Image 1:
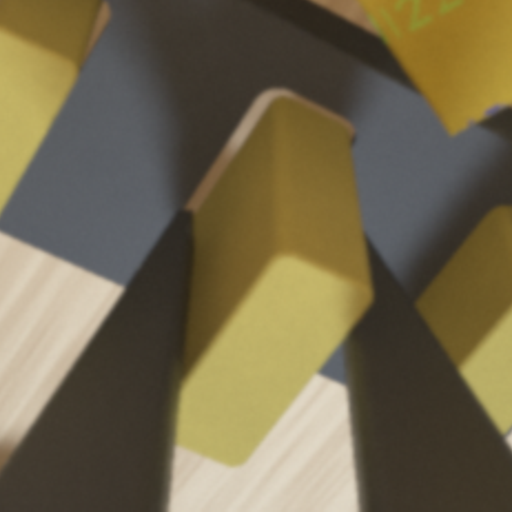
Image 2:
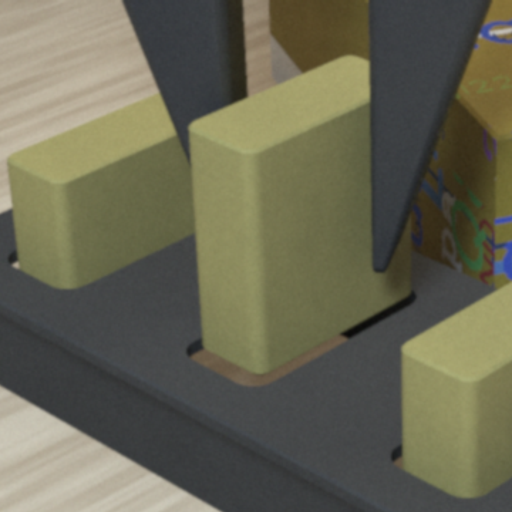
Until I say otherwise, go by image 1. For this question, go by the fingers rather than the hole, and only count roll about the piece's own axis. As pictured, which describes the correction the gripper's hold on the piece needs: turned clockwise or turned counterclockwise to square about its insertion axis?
It needs to be turned counterclockwise.
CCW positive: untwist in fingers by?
+30°
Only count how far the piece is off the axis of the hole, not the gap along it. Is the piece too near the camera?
Yes
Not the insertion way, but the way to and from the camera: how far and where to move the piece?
0.9 mm farther from the camera
